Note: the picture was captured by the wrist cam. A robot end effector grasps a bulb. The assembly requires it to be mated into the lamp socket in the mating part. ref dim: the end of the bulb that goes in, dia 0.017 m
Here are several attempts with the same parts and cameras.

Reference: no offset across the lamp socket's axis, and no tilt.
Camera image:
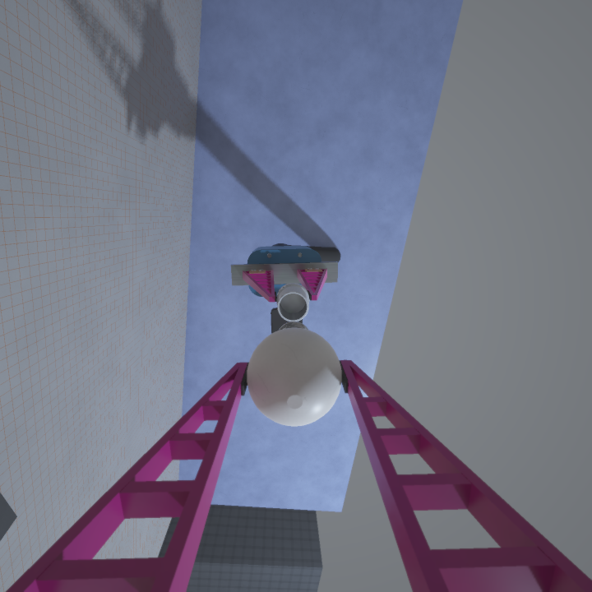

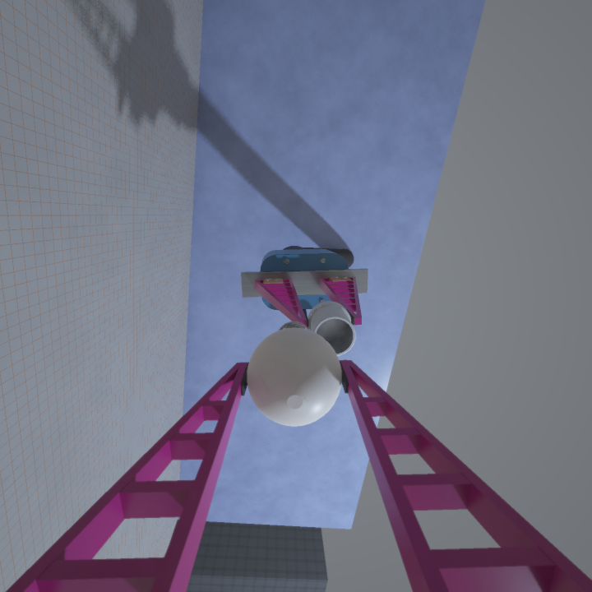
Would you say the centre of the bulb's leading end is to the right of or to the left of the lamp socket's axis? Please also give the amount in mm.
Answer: Left, 19.5 mm
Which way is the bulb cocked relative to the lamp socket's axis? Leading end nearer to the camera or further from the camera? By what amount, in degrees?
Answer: 0°
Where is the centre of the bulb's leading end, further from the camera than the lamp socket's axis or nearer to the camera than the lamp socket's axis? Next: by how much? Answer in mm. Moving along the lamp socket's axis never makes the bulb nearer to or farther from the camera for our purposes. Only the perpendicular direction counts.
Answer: Nearer, 4.5 mm
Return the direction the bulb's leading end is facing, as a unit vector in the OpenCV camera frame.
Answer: [-0.01, -0.23, 0.97]

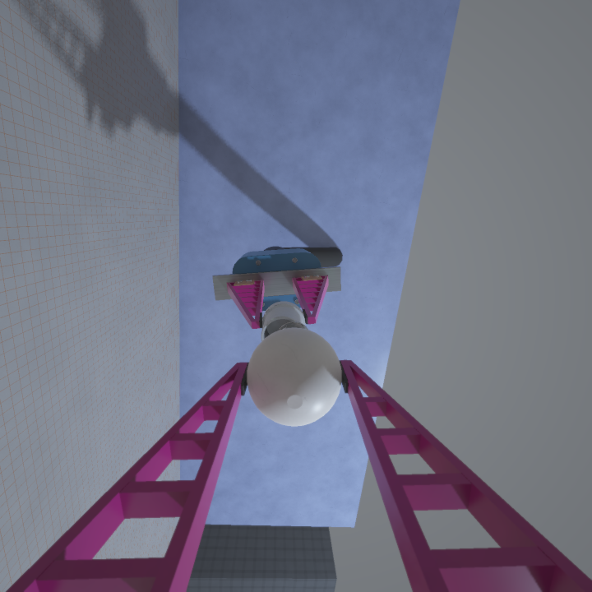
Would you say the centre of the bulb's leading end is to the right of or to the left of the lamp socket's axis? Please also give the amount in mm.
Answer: Right, 5.4 mm
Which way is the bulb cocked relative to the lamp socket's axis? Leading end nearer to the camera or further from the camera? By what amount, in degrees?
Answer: 0°
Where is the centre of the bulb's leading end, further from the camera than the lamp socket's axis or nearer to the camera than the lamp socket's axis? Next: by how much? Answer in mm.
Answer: Nearer, 0.5 mm
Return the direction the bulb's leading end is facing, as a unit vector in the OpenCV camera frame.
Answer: [-0.01, -0.23, 0.97]

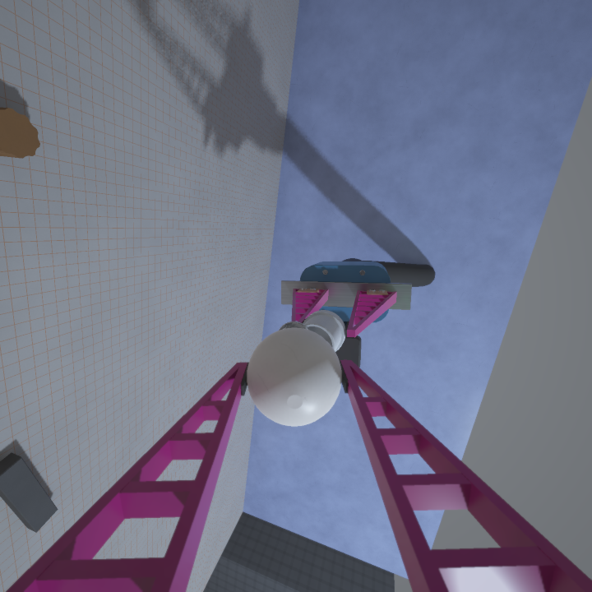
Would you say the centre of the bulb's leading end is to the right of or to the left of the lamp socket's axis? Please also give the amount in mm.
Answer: Left, 9.4 mm
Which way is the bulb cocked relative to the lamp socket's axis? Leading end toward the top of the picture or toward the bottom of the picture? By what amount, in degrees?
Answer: Up, 3°
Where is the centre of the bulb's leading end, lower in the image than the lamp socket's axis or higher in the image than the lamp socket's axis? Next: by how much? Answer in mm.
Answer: Higher, 3.8 mm
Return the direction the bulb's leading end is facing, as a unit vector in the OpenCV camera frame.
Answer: [-0.01, -0.23, 0.97]

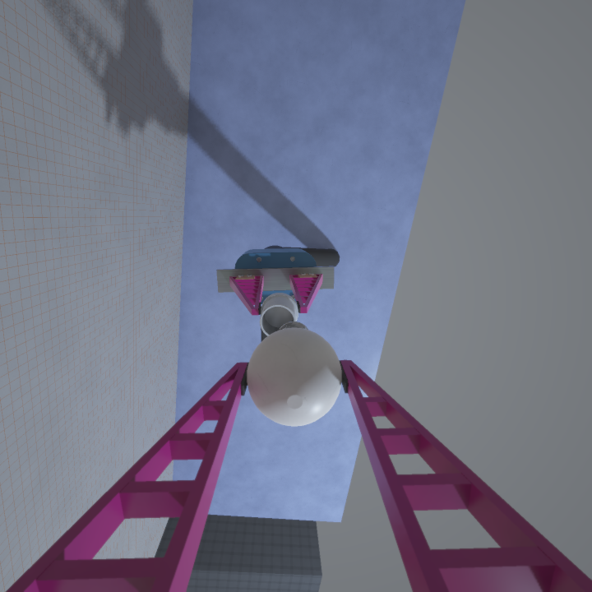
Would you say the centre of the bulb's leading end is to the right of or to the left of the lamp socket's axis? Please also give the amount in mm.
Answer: Right, 8.8 mm
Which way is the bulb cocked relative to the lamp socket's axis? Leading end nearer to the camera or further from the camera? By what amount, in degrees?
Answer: 0°
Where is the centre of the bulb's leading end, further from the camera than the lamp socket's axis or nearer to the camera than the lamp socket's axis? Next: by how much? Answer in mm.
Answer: Nearer, 1.6 mm
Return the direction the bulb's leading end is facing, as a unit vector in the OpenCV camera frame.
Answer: [-0.01, -0.23, 0.97]

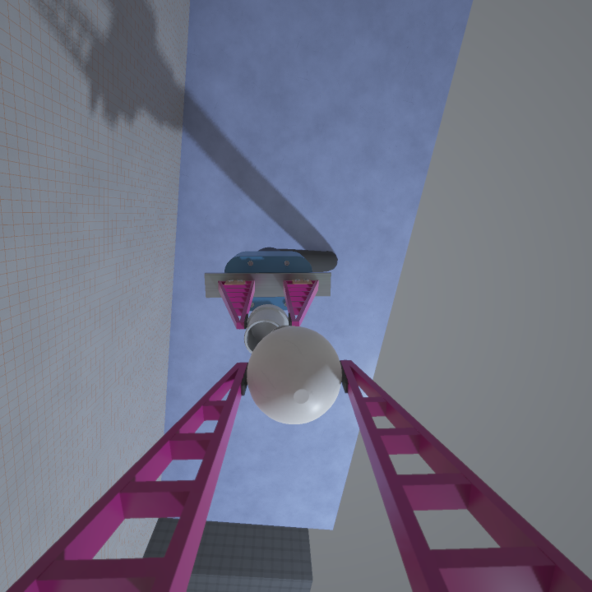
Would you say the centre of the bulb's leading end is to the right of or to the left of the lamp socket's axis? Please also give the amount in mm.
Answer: Right, 9.7 mm
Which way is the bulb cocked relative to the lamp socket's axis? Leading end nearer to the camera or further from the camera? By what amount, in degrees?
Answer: Further, 5°
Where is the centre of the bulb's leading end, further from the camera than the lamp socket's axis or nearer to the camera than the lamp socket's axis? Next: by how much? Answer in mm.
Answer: Nearer, 2.5 mm
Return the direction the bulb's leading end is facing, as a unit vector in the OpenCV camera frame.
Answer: [-0.13, -0.16, 0.98]

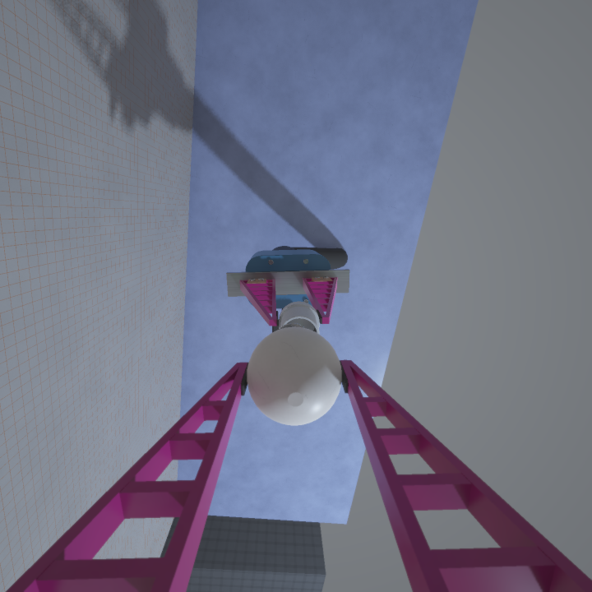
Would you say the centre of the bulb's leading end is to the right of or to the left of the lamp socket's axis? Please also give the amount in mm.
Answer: Left, 3.6 mm
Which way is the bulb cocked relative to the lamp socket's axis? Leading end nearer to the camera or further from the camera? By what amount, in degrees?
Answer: Further, 2°
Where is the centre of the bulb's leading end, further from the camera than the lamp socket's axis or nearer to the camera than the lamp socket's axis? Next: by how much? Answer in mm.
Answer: Nearer, 2.4 mm
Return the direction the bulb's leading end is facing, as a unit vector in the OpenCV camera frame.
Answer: [-0.03, -0.20, 0.98]

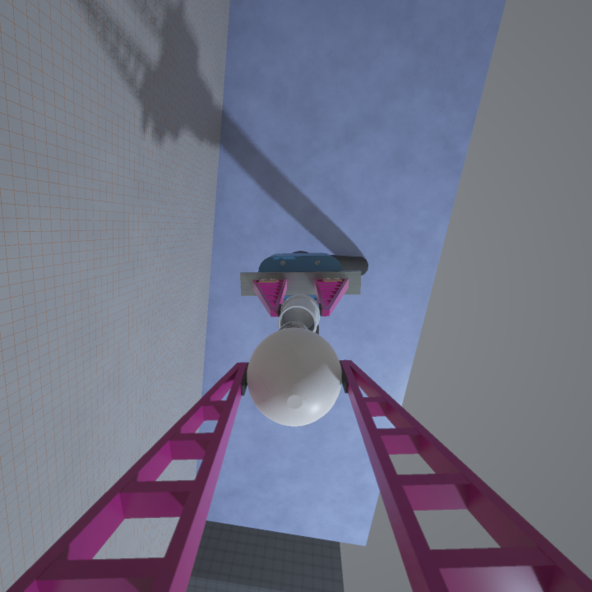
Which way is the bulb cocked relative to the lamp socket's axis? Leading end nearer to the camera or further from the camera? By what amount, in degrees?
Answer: Nearer, 1°
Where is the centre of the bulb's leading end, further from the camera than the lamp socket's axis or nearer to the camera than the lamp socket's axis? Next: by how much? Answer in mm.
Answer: Further, 2.0 mm
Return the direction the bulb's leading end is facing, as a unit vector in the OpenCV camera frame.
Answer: [-0.01, -0.23, 0.97]
